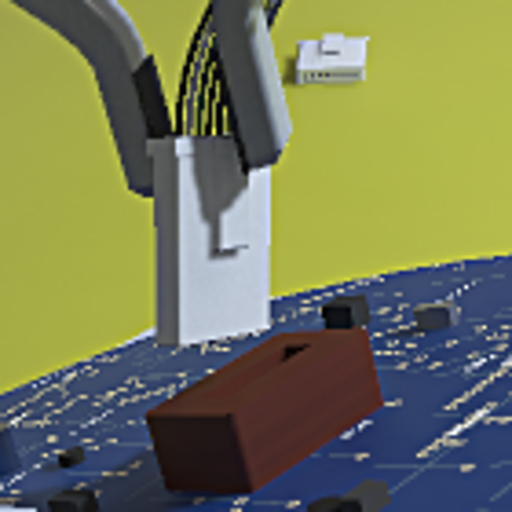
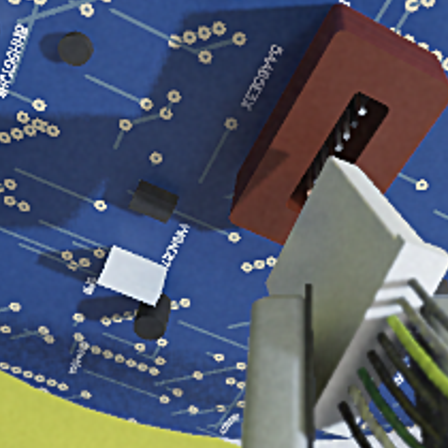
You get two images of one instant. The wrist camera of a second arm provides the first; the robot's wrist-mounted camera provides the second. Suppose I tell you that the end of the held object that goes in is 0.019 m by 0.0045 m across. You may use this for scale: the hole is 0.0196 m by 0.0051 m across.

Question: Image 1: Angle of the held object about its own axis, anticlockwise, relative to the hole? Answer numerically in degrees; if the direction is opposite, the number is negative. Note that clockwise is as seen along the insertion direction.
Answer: 1
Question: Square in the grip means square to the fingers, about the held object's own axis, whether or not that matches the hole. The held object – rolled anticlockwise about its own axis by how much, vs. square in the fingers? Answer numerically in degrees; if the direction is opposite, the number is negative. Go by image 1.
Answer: -26
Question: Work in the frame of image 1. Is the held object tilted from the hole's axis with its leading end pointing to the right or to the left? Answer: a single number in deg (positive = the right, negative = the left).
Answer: -15
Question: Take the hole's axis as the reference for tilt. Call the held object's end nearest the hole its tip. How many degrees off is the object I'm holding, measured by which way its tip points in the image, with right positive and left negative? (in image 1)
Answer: -15°
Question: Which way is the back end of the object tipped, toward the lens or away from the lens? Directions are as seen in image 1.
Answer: Away from the lens
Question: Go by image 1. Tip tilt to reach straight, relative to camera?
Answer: 6° away from the camera.
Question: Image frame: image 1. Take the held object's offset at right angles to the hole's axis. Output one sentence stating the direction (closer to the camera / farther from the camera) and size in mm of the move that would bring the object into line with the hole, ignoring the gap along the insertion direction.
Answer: Move it 4.6 mm farther from the camera.
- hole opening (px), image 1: [256, 370]
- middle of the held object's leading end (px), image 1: [213, 338]
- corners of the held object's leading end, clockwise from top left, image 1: [154, 346], [244, 329], [269, 331], [179, 348]
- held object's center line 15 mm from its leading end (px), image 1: [213, 225]
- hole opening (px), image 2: [335, 159]
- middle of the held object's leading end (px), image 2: [311, 226]
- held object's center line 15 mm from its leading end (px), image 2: [342, 284]
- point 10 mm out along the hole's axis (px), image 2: [338, 199]
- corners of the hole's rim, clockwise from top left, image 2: [356, 90], [391, 108], [316, 221], [283, 206]
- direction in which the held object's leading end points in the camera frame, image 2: [-0.21, -0.37, 0.91]
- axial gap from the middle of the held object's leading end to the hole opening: 7.3 mm
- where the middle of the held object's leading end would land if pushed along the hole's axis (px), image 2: [310, 196]
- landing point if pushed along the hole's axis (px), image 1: [226, 388]
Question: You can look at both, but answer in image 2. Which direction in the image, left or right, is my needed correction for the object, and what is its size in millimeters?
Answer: Right, 3.5 mm
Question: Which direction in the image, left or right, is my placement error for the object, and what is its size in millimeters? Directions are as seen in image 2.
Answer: Left, 3.5 mm
